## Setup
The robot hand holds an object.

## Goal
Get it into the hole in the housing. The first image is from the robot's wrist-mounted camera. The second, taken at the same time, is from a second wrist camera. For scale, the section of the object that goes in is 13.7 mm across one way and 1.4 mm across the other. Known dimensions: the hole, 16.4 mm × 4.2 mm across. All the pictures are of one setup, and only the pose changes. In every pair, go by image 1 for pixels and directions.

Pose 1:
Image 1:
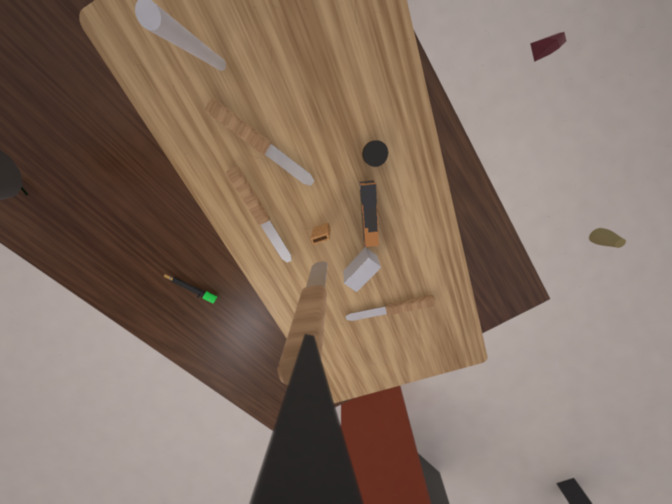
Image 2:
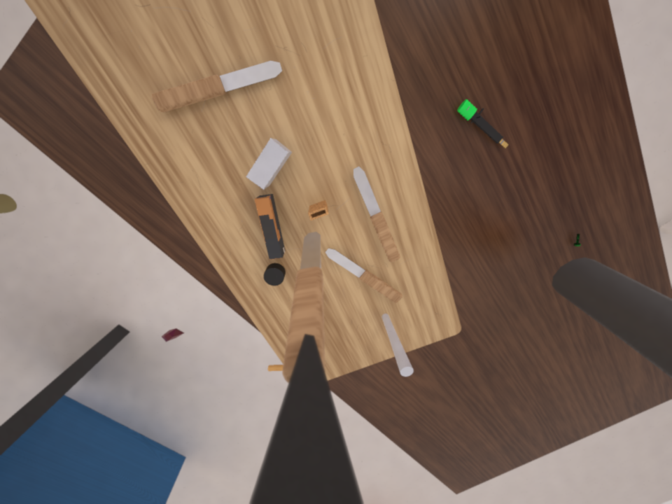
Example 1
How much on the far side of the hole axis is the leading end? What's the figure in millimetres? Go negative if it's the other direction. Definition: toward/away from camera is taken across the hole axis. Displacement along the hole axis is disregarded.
-2.1
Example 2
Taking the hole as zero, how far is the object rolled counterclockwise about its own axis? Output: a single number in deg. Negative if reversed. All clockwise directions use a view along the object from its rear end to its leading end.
-9.2
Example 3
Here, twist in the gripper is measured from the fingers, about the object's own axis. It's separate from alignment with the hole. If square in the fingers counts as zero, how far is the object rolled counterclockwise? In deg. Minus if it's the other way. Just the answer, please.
25.8
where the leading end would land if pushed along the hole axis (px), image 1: (323, 238)

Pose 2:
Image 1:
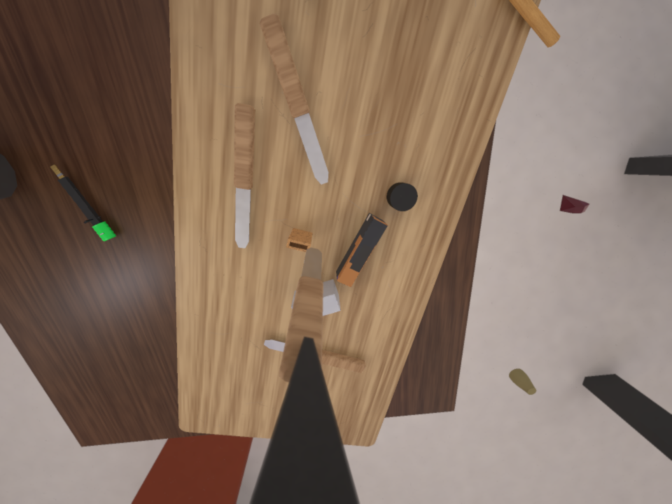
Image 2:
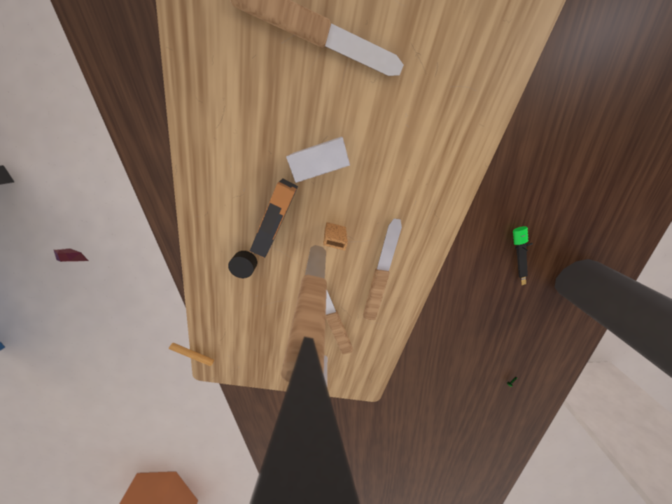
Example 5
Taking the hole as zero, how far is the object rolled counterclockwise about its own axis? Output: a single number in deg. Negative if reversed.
-0.5
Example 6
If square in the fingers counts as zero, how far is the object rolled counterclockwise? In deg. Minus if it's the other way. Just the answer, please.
0.0
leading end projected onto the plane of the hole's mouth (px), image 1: (314, 246)
